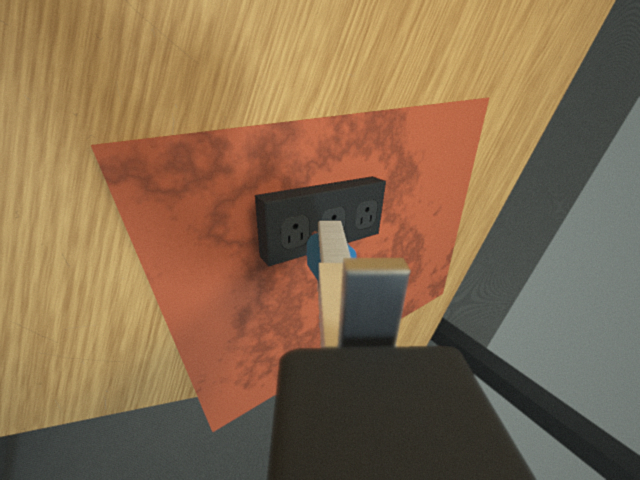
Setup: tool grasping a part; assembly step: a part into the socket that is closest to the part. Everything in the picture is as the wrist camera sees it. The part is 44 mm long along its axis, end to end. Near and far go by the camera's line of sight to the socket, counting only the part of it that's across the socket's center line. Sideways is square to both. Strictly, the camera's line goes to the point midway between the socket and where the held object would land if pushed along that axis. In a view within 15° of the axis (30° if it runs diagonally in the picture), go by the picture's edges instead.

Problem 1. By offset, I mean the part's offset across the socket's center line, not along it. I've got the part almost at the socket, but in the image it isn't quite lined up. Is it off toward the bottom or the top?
top

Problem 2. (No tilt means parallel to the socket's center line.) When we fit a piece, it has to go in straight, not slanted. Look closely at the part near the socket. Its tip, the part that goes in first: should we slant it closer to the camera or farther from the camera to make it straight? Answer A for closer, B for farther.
A

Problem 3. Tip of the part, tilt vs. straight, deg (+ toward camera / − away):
-10°

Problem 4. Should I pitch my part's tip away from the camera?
No.

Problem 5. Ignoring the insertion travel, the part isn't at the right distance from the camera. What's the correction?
Move it farther from the camera.
